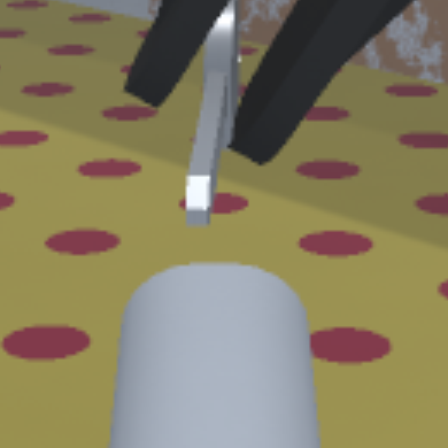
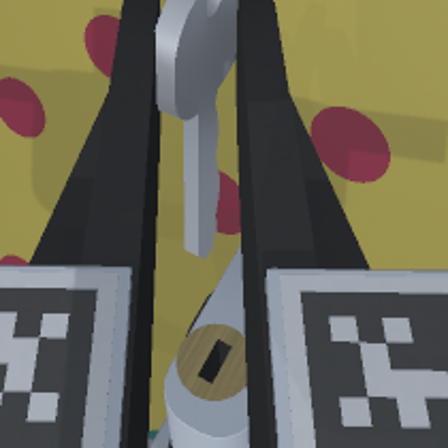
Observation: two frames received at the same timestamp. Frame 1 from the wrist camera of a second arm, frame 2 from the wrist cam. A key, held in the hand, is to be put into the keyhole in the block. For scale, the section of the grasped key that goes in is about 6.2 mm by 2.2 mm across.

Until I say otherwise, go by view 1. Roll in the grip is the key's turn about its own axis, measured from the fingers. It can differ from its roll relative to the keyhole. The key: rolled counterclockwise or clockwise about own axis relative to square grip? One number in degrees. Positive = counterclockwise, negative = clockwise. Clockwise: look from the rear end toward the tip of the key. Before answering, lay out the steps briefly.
Across its tip, its midline runs from x=185, y=217 to x=207, y=217
Square in the fingers, that would run from x=186, y=212 to x=206, y=222
So it's rolled about 29° clockwise
Answer: -29

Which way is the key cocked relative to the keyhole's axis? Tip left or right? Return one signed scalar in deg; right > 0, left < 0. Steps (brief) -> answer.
Tip at x=196, y=217
30 mm back along its center line: x=217, y=99
If it were straight, that would be at x=199, y=90
The difference has a component of 18.1 px right
At about 8.64 px/mm, that's 18.1 / 8.64 = 2.1 mm
Its rear end leans asin(2.1 / 30) = 4° that way, so its tip points left
Answer: -4

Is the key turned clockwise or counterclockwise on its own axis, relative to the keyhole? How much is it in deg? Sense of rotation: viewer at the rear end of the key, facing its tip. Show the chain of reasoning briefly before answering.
Across its tip, its midline runs from x=185, y=217 to x=207, y=217
Matched to the keyhole, that would run from x=185, y=217 to x=207, y=217
So it's rolled about 0°
Answer: 0°

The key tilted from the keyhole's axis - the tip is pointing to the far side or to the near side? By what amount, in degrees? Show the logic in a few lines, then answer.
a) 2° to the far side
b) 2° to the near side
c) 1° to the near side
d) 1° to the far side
Tip at x=196, y=217
30 mm back along its center line: x=217, y=99
If it were straight, that would be at x=199, y=90
The difference has a component of 8.7 px to the far side
At about 7.85 px/mm, that's 8.7 / 7.85 = 1.1 mm
Its rear end leans asin(1.1 / 30) = 2° that way, so its tip points to the near side
Answer: b
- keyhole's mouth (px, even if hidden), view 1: x=193, y=369
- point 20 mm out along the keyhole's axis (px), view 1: x=195, y=247
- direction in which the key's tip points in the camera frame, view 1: [-0.07, 0.42, -0.91]
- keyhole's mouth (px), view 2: x=215, y=361
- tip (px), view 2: x=202, y=250
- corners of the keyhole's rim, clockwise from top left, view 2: x=217, y=338, x=232, y=346, x=212, y=384, x=197, y=376
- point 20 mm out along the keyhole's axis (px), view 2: x=205, y=277
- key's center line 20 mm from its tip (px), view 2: x=202, y=150
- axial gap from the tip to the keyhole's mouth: 25.8 mm
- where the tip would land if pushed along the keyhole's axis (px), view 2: x=215, y=361
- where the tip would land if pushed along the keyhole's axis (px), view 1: x=193, y=369
